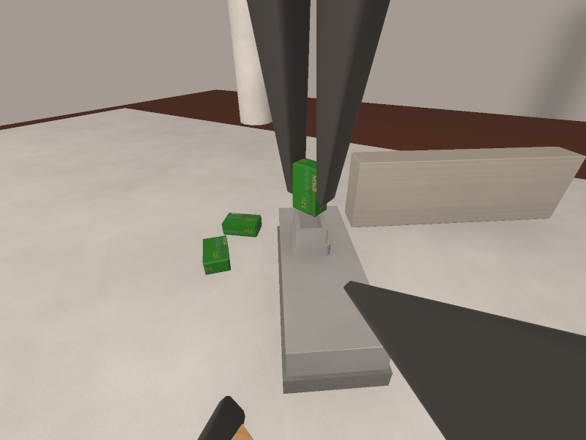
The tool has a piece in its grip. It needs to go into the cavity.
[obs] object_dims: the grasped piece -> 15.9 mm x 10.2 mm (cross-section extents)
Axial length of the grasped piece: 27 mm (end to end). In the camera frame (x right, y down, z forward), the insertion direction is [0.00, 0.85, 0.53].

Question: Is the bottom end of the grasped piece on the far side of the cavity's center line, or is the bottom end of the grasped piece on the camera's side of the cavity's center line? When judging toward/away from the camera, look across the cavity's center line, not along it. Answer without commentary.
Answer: far side
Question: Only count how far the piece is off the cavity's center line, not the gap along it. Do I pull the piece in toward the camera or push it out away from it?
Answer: Pull it in toward the camera, 4.4 mm.
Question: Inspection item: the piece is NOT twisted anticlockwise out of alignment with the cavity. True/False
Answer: False
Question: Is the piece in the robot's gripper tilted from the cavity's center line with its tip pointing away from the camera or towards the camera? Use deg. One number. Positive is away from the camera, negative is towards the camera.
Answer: 0
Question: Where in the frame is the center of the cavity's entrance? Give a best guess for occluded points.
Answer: [309, 219]
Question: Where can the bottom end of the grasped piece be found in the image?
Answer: [309, 209]
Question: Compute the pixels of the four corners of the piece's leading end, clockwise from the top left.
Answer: [295, 208], [304, 203], [323, 211], [314, 217]
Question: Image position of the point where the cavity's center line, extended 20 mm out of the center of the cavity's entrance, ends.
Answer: [310, 186]
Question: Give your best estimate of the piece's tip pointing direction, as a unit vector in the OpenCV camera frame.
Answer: [0.00, 0.85, 0.53]
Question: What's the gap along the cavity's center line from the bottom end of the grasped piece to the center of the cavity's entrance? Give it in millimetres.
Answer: 3.5 mm
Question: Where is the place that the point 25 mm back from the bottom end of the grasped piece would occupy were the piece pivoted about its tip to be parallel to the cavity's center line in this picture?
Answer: [310, 167]
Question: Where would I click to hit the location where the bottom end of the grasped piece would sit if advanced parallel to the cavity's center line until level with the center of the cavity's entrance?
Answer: [309, 215]
